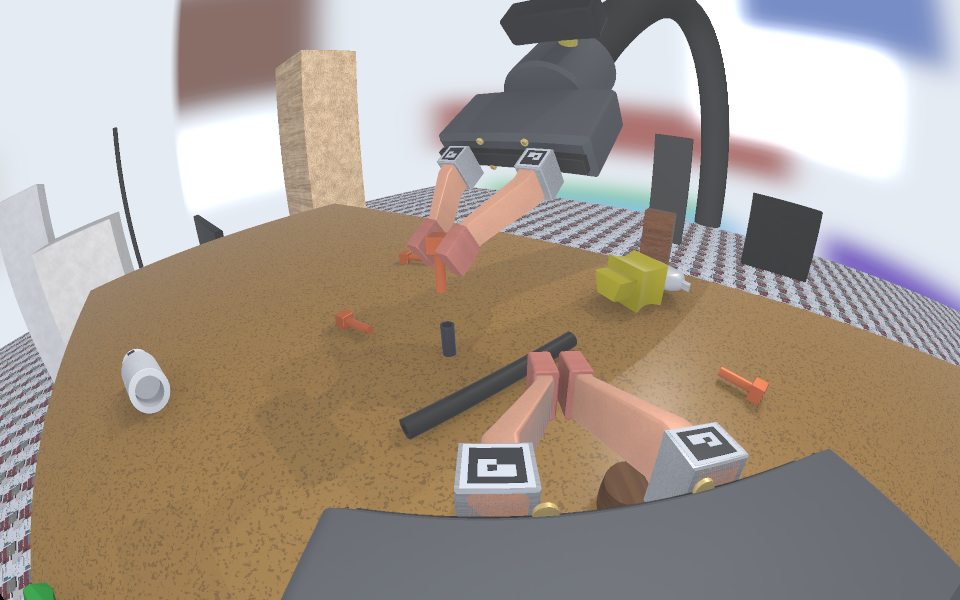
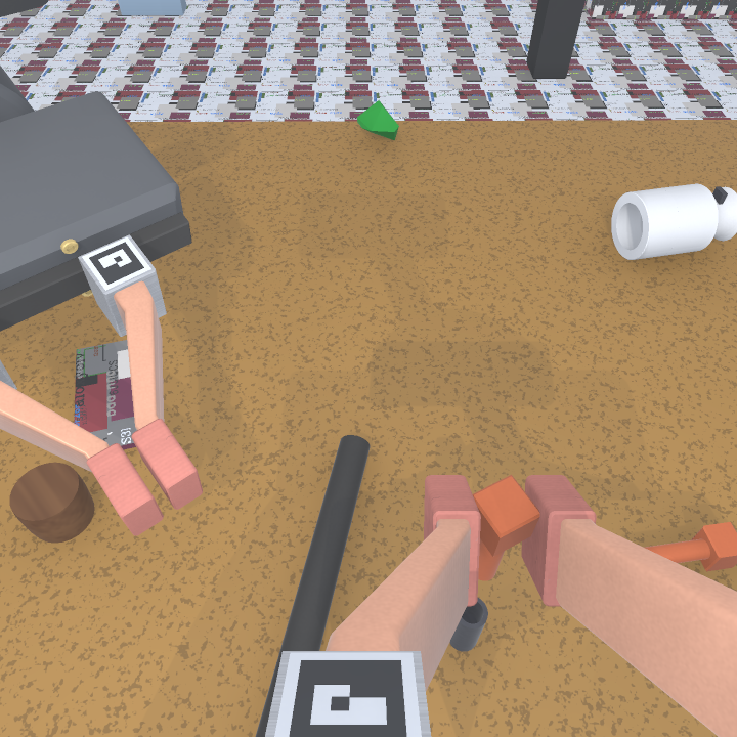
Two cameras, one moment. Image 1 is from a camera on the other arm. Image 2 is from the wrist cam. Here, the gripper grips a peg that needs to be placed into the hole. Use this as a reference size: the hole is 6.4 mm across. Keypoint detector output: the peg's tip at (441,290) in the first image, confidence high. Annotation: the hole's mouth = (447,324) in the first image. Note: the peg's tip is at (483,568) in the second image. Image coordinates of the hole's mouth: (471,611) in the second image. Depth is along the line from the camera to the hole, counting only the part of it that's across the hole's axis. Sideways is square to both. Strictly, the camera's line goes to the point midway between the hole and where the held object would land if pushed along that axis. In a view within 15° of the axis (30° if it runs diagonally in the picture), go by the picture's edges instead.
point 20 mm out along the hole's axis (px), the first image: (444,295)
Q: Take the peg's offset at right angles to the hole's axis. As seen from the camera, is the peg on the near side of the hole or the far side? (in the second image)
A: far
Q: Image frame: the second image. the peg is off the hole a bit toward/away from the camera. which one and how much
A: away, 2.1 mm
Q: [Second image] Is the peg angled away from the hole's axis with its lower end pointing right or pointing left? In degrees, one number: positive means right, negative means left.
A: 0.3
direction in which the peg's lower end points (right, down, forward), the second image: [0.00, 0.65, 0.76]
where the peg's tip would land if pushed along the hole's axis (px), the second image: (471,603)
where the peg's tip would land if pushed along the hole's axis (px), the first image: (444,326)
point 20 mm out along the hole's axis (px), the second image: (482,583)
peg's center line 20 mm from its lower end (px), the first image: (439,257)
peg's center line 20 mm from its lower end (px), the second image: (496,532)
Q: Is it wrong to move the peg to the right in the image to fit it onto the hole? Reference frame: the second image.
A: No
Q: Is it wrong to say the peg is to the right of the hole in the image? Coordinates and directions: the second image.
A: Yes
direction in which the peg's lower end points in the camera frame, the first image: [0.01, 0.90, 0.44]
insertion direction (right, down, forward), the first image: [0.02, 0.90, 0.43]
